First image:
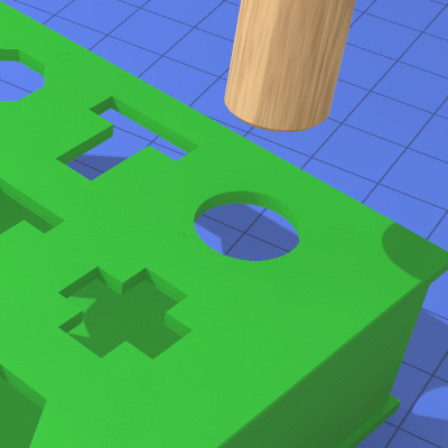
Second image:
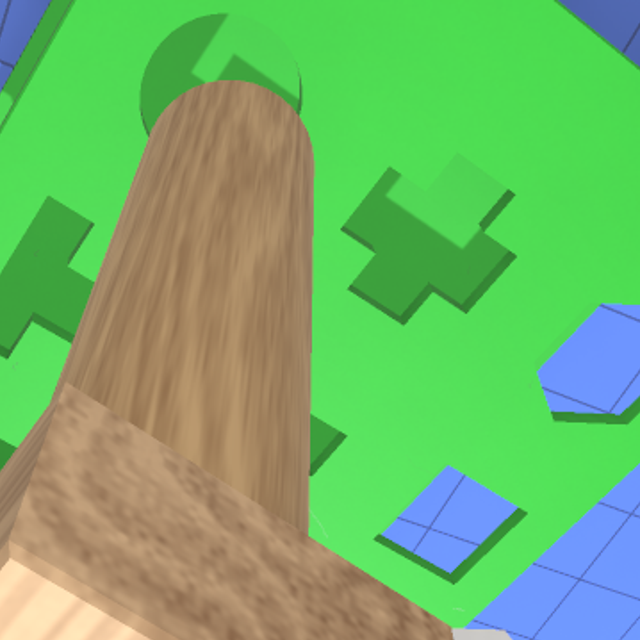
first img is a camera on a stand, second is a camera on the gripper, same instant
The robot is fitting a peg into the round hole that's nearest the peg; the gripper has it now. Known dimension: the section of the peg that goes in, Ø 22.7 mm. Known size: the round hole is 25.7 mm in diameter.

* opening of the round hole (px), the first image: [247, 224]
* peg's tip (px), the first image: [275, 109]
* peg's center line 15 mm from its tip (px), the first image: [288, 44]
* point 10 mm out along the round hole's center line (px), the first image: [254, 191]
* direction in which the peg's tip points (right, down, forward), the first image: [-0.03, 0.75, 0.66]
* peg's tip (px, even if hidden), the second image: [229, 164]
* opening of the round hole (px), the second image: [220, 100]
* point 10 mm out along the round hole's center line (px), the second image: [224, 120]
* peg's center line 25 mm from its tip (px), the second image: [215, 236]
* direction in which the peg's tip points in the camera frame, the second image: [0.11, -0.59, 0.80]
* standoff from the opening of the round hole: 32.3 mm
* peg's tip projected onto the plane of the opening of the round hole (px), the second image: [217, 94]
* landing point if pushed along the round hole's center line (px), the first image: [252, 223]

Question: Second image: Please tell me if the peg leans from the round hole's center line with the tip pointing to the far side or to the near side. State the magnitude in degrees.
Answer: 1 deg to the far side

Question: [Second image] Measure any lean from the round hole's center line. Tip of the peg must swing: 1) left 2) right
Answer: 1

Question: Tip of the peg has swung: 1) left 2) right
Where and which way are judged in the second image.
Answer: 2

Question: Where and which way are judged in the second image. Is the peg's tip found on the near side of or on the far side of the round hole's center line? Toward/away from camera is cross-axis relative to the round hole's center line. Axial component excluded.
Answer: near side

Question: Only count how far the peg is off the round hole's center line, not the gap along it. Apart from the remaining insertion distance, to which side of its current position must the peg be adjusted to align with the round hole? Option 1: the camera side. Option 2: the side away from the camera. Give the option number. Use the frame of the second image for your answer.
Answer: 2
